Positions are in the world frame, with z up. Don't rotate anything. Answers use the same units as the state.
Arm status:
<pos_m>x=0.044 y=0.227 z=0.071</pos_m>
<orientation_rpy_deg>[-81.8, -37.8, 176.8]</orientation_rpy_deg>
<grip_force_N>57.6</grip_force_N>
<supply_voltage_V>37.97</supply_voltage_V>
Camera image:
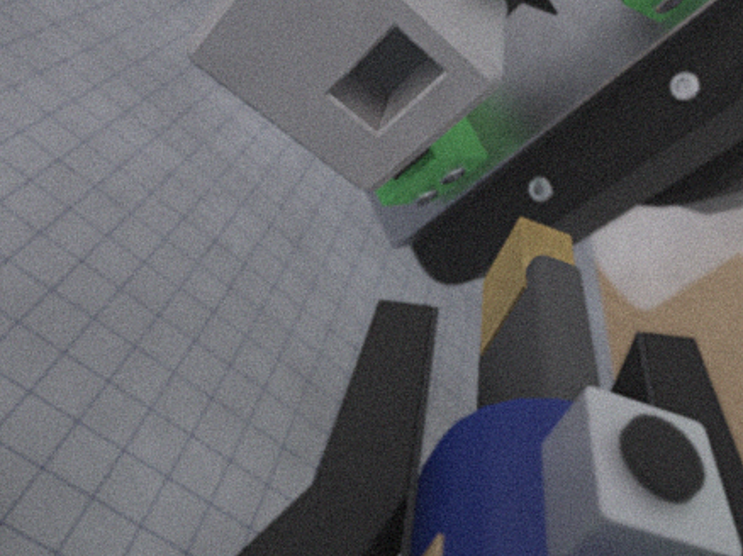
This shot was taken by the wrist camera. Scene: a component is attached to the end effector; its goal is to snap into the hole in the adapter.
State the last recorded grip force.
57.6 N
